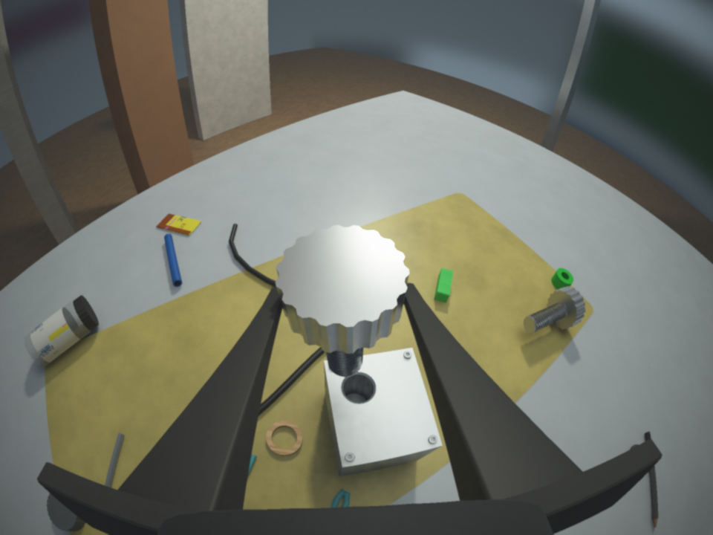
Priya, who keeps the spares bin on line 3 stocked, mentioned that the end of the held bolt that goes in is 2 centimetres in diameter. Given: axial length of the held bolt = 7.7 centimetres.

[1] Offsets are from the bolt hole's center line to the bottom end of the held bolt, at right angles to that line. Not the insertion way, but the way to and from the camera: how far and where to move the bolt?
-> 2.5 mm farther from the camera

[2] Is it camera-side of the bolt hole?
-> Yes.

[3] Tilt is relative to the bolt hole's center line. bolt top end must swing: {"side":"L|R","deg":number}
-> {"side":"R","deg":3}

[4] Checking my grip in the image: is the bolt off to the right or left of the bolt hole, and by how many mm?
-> Left, 10.8 mm

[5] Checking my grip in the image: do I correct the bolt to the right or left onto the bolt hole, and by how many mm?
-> Right, 10.8 mm

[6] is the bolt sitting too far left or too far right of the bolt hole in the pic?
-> too far left
